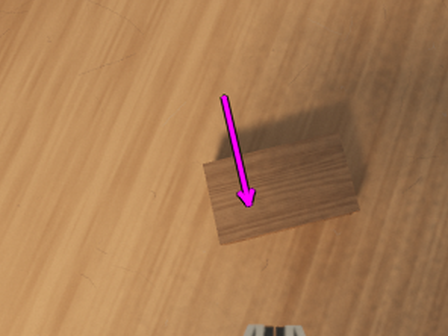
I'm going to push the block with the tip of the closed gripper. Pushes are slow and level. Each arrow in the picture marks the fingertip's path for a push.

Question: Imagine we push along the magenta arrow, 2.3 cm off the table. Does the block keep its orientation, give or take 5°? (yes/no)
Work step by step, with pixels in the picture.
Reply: The push goes from (224, 97) to (248, 203).
In the picture, it goes mostly down.
The center of mass is at (280, 190).
The push's line passes left of the center of mass.
Pushing down, left of the center of mass, turns it counterclockwise.
Answer: no
